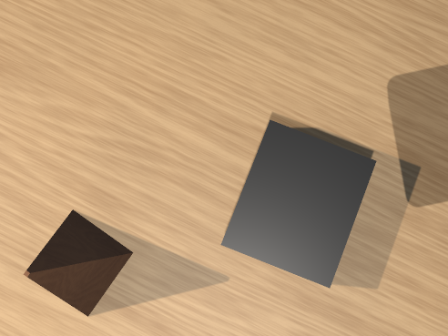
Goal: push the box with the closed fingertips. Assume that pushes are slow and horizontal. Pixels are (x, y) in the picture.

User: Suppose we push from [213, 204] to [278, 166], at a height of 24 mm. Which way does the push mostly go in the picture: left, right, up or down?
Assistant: right

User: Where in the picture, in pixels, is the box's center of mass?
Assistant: [297, 203]

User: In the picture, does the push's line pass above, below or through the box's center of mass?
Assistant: Above it

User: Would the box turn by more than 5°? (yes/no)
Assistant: yes
